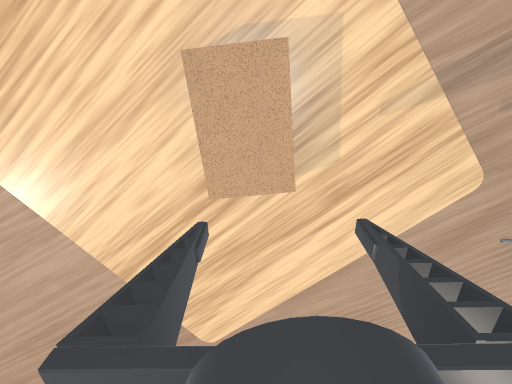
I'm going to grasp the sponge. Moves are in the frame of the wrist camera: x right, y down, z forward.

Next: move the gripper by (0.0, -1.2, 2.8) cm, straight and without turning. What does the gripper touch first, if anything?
Nothing

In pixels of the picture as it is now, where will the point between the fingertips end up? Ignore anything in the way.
(277, 201)

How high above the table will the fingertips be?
5.5 cm

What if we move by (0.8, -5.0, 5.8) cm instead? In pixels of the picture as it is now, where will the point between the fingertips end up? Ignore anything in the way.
(284, 148)

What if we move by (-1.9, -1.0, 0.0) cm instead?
(244, 207)
